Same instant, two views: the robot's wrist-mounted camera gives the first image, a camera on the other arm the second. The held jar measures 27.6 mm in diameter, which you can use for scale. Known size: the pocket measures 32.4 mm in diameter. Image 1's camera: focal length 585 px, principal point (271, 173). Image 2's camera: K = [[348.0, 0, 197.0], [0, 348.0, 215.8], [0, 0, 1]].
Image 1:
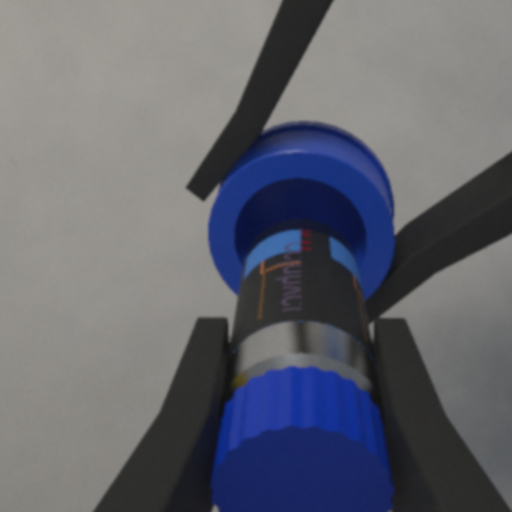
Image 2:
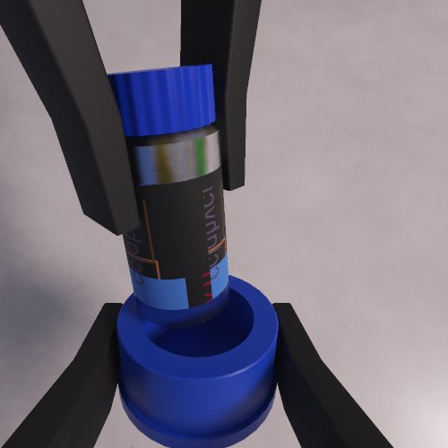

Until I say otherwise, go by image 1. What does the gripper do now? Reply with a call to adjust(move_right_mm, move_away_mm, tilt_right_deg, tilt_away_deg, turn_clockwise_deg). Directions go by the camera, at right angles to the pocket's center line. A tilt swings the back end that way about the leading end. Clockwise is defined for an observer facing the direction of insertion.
adjust(-1.1, -6.1, -4, -3, 0)
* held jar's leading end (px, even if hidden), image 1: (300, 265)
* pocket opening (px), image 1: (299, 240)
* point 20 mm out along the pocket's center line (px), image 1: (293, 281)
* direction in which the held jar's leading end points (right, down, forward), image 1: [0.04, -0.37, 0.93]
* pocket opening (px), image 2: (197, 313)
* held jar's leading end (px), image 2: (183, 300)
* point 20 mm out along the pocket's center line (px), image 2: (197, 253)
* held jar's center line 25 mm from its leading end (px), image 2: (173, 225)
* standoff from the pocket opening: 1 mm
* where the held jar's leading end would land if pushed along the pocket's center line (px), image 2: (183, 303)
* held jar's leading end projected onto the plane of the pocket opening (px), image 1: (300, 263)
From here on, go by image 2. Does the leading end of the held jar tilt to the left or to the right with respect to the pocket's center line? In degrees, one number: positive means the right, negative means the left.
5
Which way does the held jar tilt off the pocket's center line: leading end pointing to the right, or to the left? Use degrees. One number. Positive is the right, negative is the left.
5
